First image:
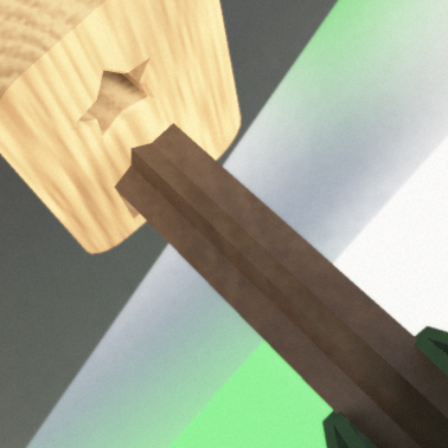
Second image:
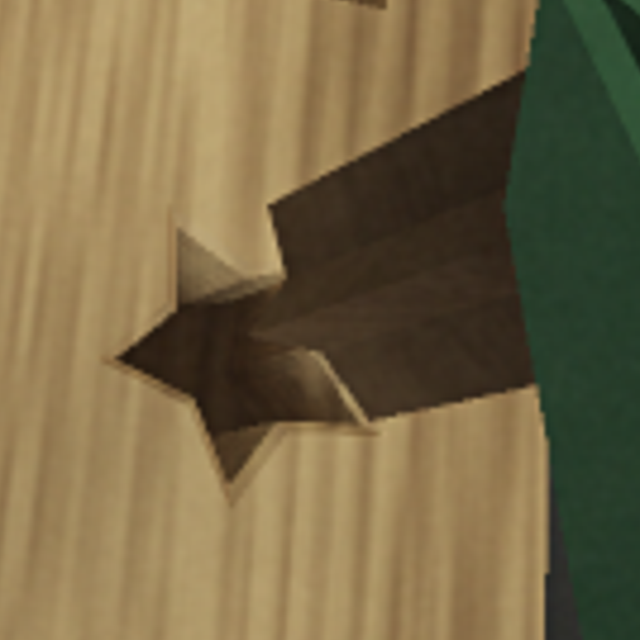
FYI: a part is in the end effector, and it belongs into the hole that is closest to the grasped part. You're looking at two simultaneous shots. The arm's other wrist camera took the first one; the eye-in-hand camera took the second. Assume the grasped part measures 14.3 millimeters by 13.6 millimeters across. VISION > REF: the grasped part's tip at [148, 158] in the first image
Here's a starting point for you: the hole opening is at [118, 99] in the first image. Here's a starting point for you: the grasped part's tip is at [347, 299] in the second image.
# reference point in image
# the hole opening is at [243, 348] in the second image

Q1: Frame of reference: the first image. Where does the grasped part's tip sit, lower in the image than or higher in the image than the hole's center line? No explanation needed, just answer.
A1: lower
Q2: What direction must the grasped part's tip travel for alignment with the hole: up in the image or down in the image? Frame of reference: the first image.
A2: up
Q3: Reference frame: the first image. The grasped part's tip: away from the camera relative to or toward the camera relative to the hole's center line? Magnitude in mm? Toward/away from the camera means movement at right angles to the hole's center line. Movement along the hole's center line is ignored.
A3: away, 2.3 mm
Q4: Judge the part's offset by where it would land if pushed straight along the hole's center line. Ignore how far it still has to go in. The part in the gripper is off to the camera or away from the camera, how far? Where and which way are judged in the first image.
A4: Away from the camera, 2.3 mm.
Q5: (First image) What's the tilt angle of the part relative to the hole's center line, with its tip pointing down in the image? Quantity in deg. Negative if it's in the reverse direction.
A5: 0
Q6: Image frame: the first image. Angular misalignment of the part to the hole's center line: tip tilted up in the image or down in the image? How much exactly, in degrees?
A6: 0°
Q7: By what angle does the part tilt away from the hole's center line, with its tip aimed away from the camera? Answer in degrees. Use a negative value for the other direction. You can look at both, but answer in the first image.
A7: 0
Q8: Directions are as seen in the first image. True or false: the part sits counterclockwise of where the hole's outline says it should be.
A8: True.
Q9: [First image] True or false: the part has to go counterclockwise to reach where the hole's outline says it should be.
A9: False.
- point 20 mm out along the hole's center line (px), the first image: [200, 175]
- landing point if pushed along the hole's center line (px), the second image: [293, 318]
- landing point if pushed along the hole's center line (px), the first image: [108, 120]
